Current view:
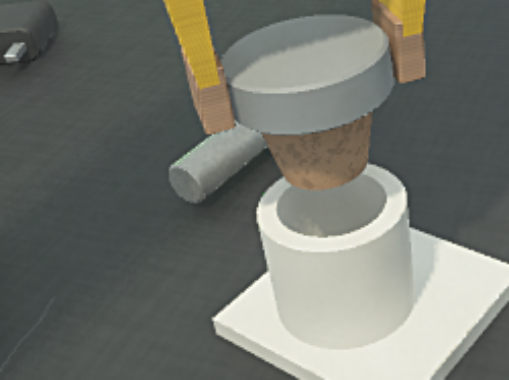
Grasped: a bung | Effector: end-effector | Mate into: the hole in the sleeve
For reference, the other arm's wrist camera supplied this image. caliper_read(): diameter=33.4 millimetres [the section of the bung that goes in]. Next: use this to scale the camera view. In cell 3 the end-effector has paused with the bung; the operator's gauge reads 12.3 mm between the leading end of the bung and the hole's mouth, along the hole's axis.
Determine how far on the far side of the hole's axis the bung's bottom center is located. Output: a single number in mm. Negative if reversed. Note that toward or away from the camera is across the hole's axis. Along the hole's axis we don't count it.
2
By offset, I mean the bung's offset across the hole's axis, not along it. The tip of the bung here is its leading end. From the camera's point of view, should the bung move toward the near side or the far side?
Toward the near side.
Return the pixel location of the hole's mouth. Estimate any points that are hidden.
[331, 202]
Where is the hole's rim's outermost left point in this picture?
[276, 210]
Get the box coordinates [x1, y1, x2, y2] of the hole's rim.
[276, 170, 386, 237]
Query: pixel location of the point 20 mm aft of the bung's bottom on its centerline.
[313, 106]
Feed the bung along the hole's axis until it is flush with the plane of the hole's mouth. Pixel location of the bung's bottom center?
[330, 198]
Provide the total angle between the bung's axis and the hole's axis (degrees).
2
